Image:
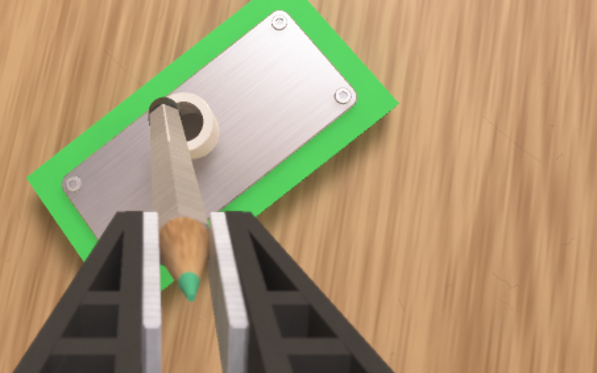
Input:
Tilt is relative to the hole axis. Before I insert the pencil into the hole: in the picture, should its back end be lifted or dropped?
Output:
Lifted

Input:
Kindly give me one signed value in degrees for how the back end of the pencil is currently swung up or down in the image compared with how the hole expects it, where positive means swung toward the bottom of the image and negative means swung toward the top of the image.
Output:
+17°

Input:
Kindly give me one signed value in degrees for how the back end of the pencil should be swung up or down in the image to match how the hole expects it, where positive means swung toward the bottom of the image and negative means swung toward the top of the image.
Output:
-17°

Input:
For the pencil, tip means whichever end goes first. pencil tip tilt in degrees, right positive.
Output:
-9

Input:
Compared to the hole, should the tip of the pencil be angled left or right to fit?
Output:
Right.

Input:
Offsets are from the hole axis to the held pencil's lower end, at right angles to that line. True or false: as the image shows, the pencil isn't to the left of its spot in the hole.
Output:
False
